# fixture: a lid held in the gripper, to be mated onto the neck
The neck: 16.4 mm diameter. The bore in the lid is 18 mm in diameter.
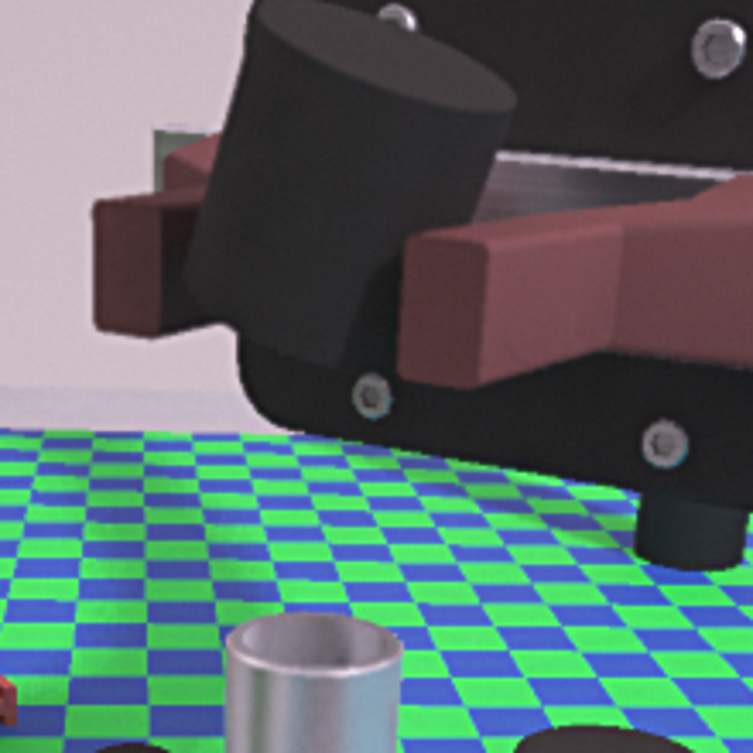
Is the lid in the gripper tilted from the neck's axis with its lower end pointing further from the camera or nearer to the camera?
further

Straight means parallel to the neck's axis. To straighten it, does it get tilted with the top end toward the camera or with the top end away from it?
Top away

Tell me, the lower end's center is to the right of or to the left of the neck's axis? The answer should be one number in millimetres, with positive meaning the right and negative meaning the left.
-2.2

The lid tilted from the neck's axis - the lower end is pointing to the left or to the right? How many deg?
left, 15.3°

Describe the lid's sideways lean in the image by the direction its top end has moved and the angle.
Right, 15.3°

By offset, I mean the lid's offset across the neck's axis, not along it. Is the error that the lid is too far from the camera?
No

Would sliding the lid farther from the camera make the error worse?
No
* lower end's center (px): (303, 312)
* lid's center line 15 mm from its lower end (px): (361, 134)
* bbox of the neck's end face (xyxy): [226, 610, 403, 672]
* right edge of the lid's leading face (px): (421, 349)
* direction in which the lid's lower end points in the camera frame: [-0.31, 0.76, 0.58]
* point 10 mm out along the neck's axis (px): (320, 535)
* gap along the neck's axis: 30.1 mm
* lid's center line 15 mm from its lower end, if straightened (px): (311, 117)
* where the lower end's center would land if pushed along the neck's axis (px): (290, 653)
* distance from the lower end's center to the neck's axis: 4.4 mm
